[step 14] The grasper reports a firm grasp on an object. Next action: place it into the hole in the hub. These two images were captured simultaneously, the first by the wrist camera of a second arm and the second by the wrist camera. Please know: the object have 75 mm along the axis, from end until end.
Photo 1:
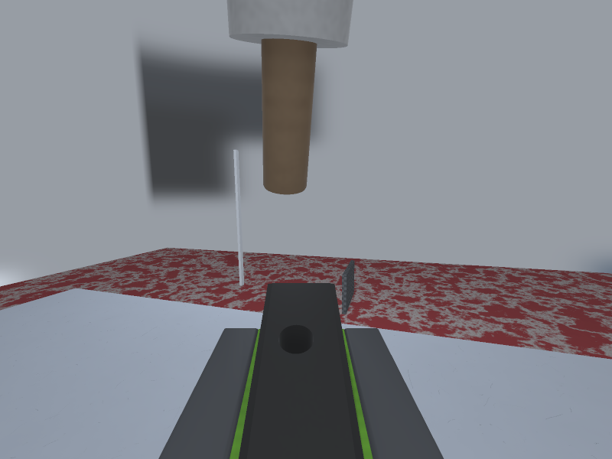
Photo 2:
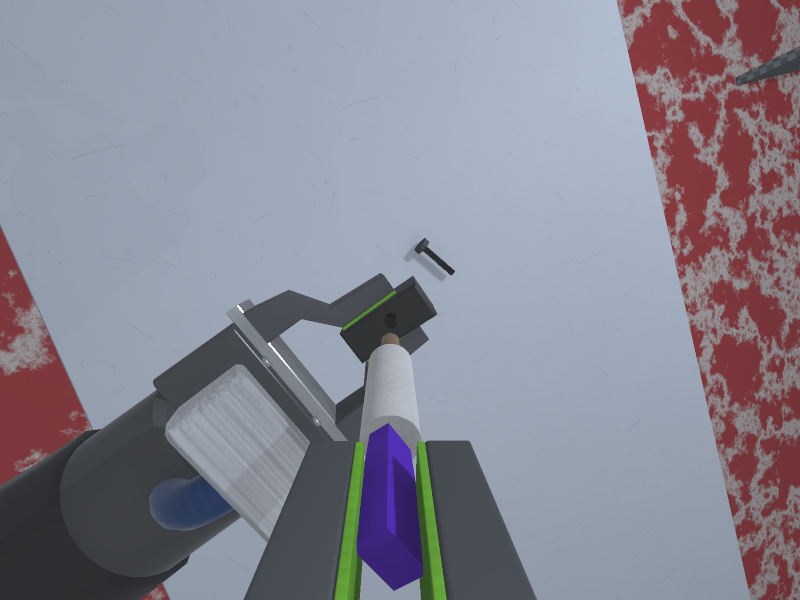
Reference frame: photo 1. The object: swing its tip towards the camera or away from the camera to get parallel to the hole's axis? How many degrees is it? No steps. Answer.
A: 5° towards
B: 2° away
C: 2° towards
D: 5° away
C
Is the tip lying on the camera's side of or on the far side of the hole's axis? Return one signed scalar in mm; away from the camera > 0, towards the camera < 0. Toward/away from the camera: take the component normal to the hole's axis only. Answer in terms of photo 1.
1.0
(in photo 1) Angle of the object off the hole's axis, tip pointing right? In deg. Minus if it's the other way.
-3
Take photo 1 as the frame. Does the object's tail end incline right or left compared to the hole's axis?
Right
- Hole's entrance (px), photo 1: (296, 338)
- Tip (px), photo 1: (285, 186)
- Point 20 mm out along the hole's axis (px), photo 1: (294, 248)
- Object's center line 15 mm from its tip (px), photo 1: (288, 57)
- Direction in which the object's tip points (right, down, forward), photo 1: [-0.06, 0.85, 0.52]
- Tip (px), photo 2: (390, 341)
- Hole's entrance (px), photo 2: (390, 320)
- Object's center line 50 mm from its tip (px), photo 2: (390, 439)
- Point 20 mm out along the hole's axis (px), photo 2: (390, 336)
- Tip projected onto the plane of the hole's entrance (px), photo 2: (390, 317)
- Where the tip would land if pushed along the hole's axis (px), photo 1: (289, 334)
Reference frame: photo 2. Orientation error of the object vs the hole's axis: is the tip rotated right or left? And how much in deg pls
0°
